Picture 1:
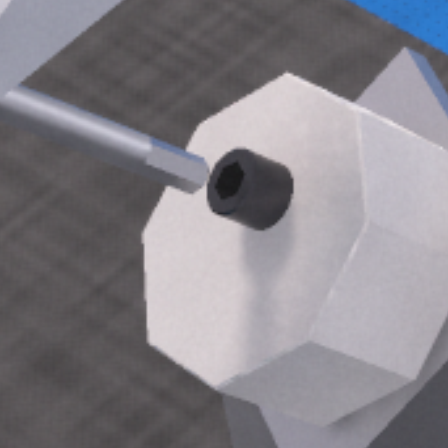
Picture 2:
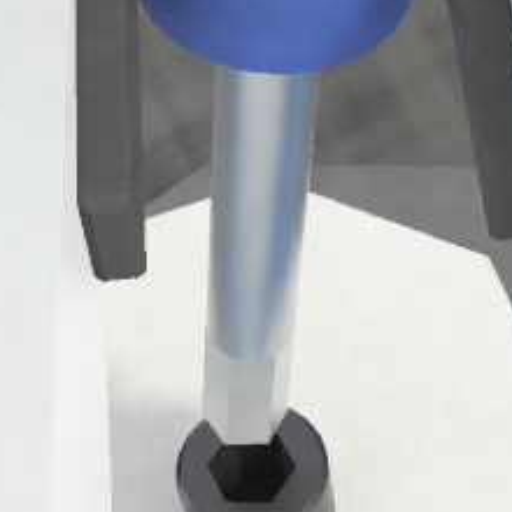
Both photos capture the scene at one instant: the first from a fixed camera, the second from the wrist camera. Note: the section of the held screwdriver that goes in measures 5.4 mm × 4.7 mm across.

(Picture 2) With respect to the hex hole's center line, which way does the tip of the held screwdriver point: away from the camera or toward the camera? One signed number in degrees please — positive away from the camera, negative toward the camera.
-3

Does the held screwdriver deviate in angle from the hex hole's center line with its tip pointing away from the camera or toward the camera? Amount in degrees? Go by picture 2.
3 deg toward

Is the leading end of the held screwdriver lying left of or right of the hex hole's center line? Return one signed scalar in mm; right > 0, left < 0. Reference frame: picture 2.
0.2

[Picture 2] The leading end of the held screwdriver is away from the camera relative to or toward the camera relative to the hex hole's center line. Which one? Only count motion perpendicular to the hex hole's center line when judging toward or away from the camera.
away

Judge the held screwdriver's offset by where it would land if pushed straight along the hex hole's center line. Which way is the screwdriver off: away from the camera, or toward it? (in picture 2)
away

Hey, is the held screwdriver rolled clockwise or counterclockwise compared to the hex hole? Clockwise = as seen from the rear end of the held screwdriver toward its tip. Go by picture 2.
counterclockwise

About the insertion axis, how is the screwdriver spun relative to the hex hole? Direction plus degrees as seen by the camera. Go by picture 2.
CCW 9°

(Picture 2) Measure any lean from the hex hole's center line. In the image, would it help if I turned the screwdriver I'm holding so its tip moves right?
Yes

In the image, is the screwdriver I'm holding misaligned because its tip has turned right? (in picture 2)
No
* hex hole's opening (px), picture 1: (229, 180)
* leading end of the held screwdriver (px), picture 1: (199, 177)
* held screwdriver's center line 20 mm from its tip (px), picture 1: (77, 129)
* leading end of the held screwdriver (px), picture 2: (244, 414)
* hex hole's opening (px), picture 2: (251, 466)
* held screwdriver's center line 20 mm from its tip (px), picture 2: (257, 220)
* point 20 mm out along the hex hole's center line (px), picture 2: (217, 307)
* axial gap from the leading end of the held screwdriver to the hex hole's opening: 4.7 mm
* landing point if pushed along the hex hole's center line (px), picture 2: (251, 449)
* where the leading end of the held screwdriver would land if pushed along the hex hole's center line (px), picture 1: (224, 187)

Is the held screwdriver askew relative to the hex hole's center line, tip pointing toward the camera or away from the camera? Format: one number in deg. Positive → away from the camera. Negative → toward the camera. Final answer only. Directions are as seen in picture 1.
-9

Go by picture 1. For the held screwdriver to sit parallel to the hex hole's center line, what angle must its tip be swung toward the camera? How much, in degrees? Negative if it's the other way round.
-9
